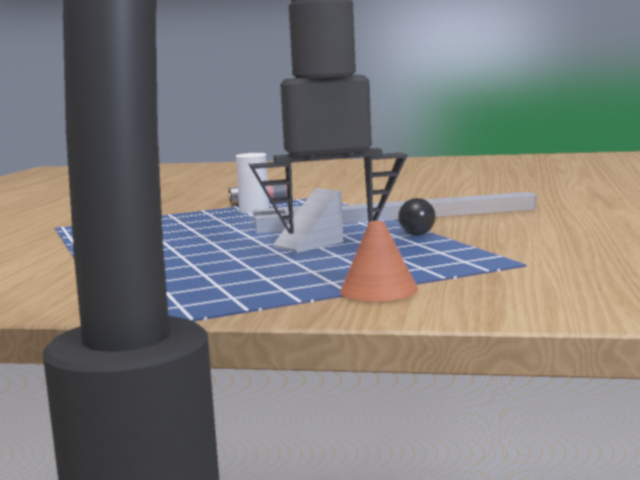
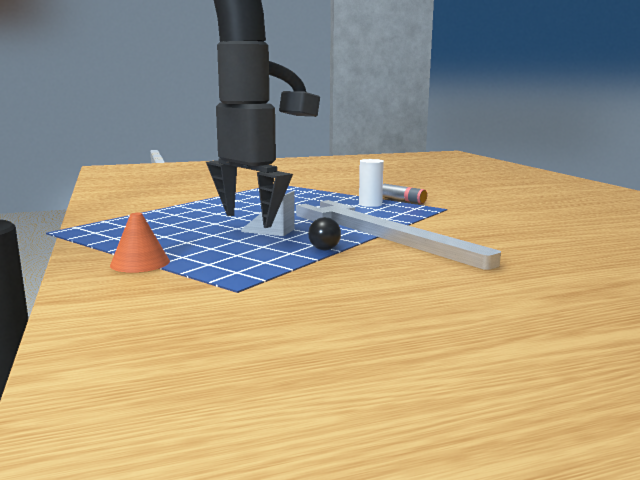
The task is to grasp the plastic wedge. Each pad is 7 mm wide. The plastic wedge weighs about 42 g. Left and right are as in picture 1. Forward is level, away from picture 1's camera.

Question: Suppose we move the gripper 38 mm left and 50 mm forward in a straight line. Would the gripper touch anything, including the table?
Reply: Yes.
